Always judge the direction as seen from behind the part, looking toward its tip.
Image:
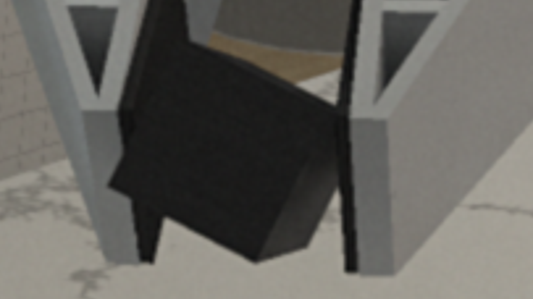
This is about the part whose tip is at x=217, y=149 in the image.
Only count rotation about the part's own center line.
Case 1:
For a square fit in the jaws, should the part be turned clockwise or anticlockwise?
clockwise
